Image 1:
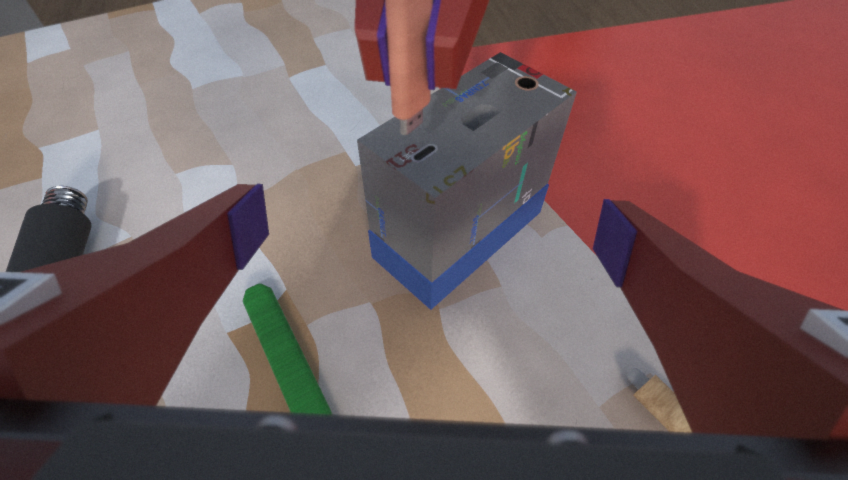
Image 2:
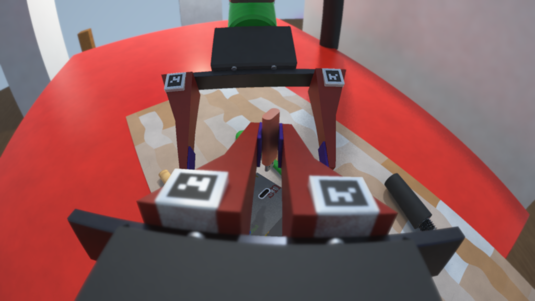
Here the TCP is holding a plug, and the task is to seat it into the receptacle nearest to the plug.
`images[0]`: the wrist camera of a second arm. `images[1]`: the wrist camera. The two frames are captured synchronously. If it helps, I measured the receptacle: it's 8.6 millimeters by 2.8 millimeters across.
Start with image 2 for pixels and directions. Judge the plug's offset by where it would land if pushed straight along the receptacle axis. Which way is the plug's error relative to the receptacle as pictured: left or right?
Right
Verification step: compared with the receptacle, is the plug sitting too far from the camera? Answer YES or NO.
YES
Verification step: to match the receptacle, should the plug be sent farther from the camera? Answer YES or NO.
NO
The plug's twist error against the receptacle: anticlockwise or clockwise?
The twist error is anticlockwise.
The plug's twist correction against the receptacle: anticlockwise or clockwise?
The twist correction is clockwise.
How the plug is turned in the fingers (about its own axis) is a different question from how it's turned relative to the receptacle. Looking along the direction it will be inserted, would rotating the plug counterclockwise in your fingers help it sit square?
Yes
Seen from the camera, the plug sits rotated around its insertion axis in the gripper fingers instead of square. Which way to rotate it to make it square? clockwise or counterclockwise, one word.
counterclockwise
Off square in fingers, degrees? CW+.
+31°
